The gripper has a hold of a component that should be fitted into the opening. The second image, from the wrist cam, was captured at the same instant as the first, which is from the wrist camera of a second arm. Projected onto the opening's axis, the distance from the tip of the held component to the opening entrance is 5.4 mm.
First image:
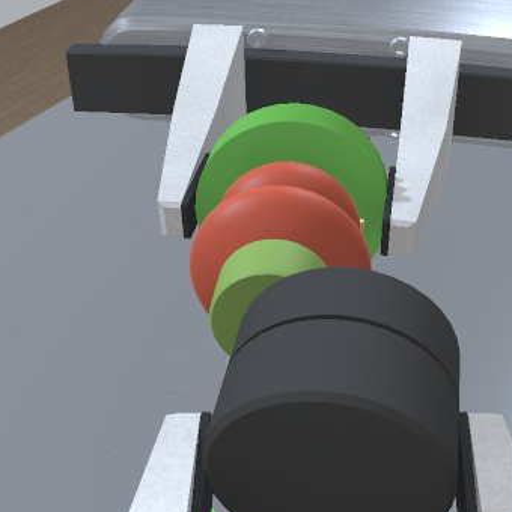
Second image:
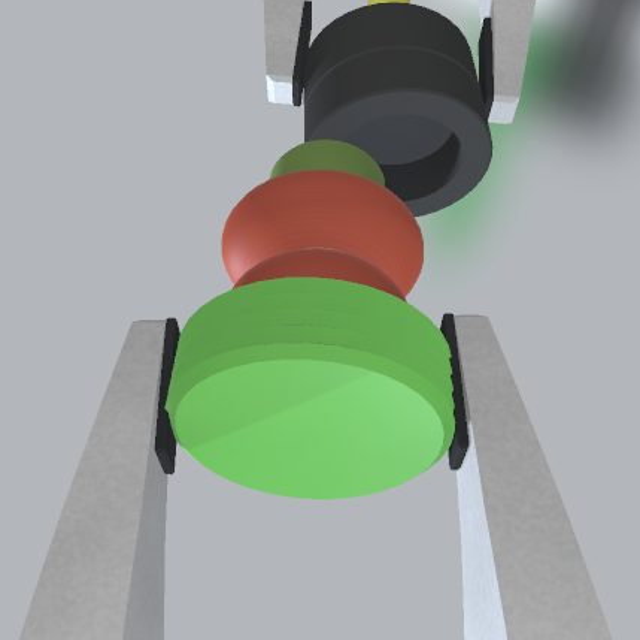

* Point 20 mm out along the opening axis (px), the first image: (361,270)
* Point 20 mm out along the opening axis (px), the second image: (410,255)

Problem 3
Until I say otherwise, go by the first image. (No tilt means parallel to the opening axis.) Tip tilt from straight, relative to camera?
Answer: 7° toward the camera.

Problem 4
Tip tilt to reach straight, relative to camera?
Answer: 7° away from the camera.
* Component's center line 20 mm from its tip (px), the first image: (282,258)
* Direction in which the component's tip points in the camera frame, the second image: [0.07, -0.69, 0.72]
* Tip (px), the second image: (327,182)

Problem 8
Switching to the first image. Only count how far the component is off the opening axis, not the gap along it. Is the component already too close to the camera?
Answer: No
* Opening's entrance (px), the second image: (399,160)

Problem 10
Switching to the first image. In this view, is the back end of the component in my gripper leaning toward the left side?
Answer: Yes

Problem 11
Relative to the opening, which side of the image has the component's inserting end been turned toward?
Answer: Right

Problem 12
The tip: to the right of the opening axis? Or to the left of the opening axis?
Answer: Left

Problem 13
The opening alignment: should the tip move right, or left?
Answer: Right
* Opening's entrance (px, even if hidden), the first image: (348,354)
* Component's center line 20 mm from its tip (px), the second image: (320,274)
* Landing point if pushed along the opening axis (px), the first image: (263,349)
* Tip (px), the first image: (270,325)
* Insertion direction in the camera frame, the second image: [-0.01, -0.76, 0.65]
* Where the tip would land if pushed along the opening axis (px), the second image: (326,158)

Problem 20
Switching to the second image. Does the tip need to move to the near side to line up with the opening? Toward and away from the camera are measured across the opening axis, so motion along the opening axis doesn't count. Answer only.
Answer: No

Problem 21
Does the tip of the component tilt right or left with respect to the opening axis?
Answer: Right
